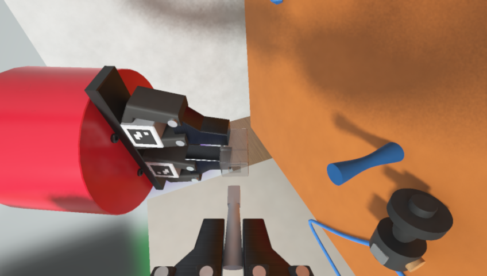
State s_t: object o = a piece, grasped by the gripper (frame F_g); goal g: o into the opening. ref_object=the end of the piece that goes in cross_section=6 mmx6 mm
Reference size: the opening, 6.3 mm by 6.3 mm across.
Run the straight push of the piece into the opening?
Yes. It's lined up and straight, so push it straight in.

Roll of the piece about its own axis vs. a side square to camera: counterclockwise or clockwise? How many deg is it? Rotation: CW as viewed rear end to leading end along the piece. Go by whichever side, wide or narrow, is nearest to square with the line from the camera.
Unclear from this view: somewhere between 29° clockwise and 11° counterclockwise. A closer look or another angle would help.

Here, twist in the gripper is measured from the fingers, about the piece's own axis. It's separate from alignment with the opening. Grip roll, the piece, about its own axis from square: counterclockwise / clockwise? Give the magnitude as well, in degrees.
Unclear from this view: probably between 18° clockwise and 22° counterclockwise. A closer look or another angle would help.

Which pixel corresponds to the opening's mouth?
(234,169)

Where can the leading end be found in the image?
(234,188)

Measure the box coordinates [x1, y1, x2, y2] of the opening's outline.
[228, 166, 240, 173]

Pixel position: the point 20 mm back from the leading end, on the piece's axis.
(233,228)

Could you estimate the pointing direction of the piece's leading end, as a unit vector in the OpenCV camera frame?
[-0.01, -0.77, 0.63]

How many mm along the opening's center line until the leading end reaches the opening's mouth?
10.6 mm

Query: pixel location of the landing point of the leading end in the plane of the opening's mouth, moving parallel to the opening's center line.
(234,170)
